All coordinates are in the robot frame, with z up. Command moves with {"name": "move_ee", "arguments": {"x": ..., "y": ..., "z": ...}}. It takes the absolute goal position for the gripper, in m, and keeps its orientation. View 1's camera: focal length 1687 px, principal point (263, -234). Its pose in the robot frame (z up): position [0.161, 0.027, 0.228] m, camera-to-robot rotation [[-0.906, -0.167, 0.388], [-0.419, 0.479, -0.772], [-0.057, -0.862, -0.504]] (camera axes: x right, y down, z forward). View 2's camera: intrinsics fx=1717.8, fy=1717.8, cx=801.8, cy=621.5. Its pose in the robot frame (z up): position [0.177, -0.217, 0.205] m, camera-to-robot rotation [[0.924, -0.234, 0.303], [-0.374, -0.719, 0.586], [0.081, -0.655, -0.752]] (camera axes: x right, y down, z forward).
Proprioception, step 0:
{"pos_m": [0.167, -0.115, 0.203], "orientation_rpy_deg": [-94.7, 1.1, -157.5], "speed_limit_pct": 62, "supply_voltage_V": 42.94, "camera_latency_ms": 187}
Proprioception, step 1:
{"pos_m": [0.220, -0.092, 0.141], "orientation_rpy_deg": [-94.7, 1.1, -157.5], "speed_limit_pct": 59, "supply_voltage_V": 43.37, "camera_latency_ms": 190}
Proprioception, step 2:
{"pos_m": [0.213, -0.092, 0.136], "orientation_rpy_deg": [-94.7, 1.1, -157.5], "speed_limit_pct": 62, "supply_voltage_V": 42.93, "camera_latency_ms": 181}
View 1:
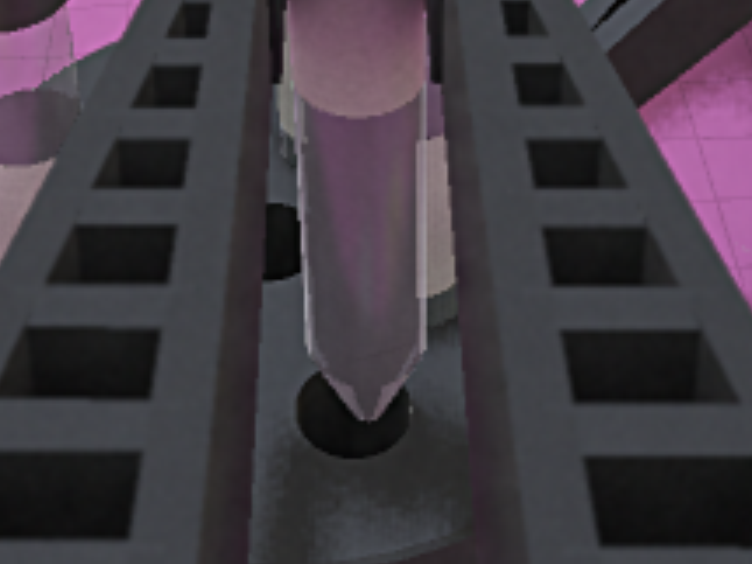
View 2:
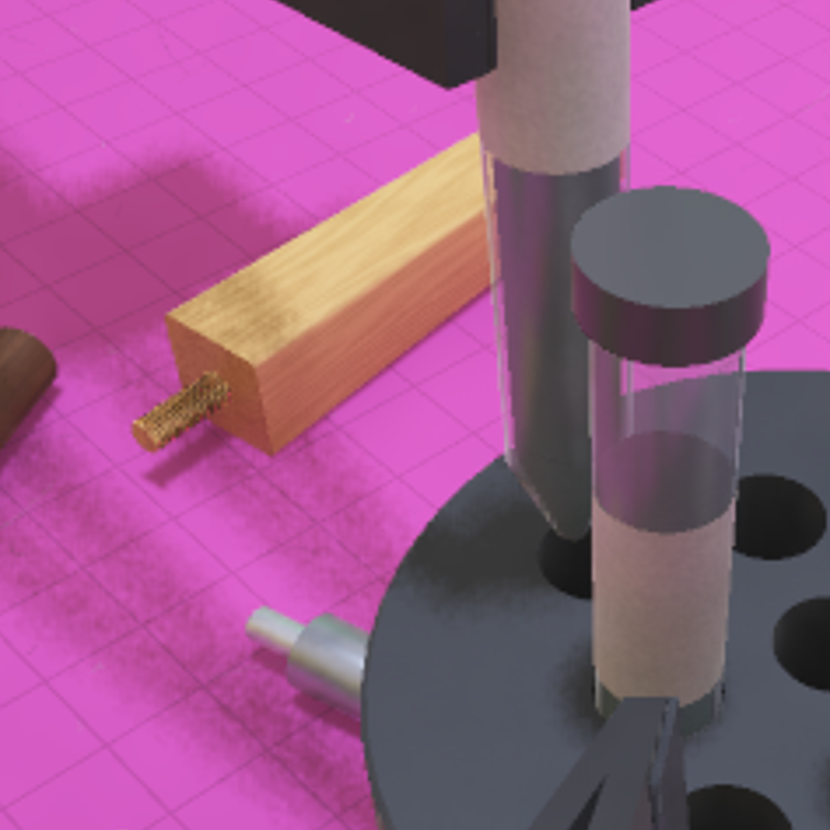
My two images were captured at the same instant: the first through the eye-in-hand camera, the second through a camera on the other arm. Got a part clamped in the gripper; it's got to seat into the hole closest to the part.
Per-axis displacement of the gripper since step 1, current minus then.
[-0.007, 0.000, -0.005]
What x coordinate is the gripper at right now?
0.213
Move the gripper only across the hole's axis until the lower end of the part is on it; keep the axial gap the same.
{"name": "move_ee", "arguments": {"x": 0.216, "y": -0.094, "z": 0.136}}
